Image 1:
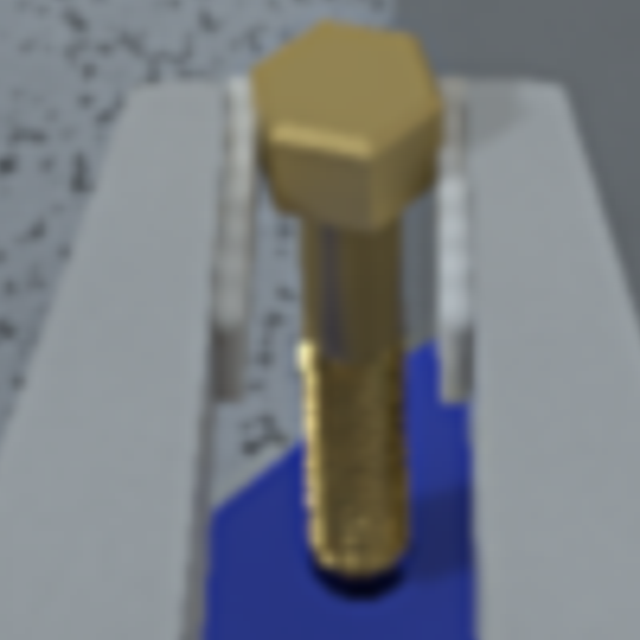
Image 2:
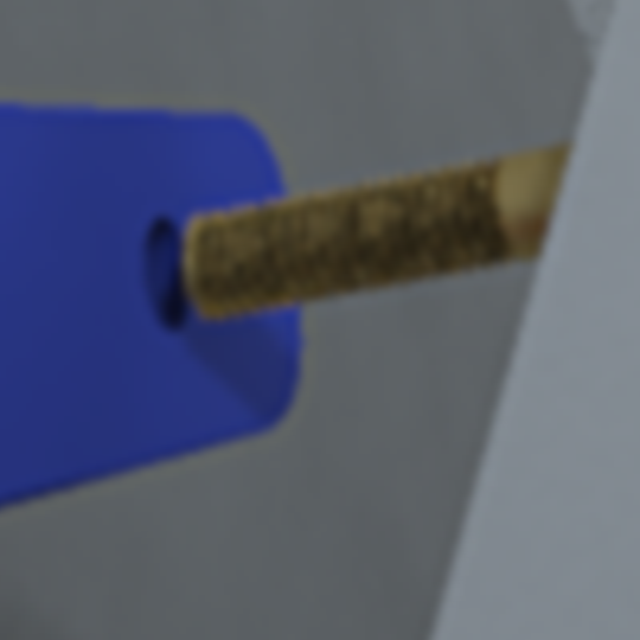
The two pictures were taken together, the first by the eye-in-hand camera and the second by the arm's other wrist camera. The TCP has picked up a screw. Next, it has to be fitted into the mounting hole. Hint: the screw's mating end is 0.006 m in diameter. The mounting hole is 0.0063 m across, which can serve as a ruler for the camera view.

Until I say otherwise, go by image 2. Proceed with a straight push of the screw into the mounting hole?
Yes. It's lined up and straight, so push it straight in.
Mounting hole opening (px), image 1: (361,556)
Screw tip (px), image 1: (360,534)
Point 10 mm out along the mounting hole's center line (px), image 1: (359,444)
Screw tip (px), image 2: (203,268)
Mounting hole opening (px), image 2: (167,274)
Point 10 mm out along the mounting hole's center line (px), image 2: (339,242)
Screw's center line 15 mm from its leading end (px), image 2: (461,218)
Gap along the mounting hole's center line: 2.1 mm
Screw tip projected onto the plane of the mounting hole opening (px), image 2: (167,274)
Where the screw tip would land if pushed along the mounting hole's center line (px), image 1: (360,557)

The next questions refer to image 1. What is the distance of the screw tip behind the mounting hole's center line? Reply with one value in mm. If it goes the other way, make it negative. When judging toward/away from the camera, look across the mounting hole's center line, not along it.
-0.1
